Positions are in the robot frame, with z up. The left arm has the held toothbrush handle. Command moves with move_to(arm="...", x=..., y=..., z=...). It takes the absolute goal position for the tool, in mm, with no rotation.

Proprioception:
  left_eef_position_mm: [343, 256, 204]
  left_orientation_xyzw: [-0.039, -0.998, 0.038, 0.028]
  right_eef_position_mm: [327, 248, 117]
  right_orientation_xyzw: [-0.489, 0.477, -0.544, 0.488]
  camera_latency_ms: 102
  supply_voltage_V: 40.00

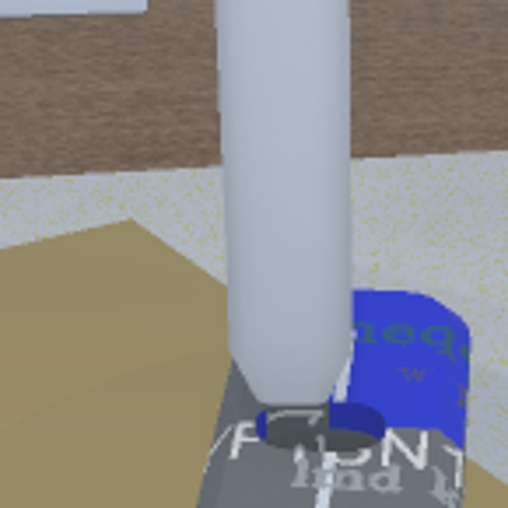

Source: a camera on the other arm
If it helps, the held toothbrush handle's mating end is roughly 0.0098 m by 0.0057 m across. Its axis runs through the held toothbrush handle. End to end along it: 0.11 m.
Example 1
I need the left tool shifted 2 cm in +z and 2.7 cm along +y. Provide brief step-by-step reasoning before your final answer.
Now at [343, 256, 204]
Move by [0, 27, 20]
x: 343 + 0 = 343
y: 256 + 27 = 283
z: 204 + 20 = 224
So: move_to(arm="left", x=343, y=283, z=224)
